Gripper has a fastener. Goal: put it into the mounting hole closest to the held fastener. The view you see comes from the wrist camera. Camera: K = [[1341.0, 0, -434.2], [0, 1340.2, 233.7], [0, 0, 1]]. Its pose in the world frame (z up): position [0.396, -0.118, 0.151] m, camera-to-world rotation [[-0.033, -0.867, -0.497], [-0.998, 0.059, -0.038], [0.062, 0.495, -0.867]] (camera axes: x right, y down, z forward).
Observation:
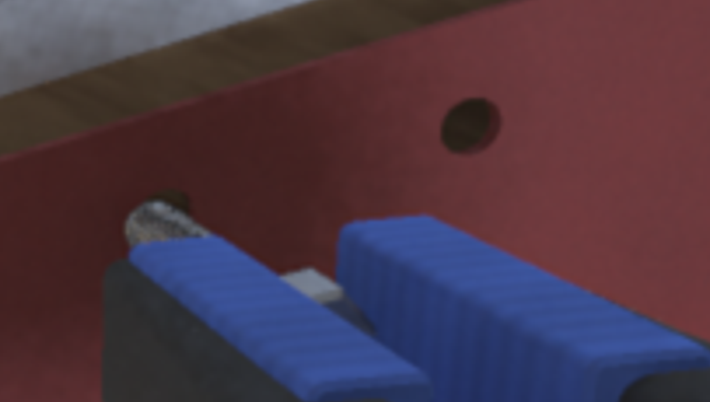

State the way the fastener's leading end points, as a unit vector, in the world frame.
[-0.21, -0.06, -0.98]
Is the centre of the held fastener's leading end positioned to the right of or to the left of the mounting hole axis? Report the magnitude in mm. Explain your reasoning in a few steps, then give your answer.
Leading end at (151, 226), mounting hole at (166, 217)
Gap along the axis ≈ 2.4 mm
Pushed straight in, it lands at (142, 220)
Its miss has a component of 23.5 px left
Scale that way ≈ 8.93 px/mm
Offset = 23.5 / 8.93 = 2.6 mm
So: 2.6 mm left
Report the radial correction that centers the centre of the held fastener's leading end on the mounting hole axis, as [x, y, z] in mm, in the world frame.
[0.2, -2.6, 0.1]
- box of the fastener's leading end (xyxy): [125, 201, 177, 251]
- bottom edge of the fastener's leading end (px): (148, 251)
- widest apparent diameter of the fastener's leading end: 55 px
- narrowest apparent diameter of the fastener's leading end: 48 px
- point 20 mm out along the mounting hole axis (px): (251, 276)
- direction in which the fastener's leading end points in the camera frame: [0.01, -0.30, 0.95]
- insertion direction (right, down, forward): [0.01, -0.30, 0.95]
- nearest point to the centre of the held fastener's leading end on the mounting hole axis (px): (175, 224)
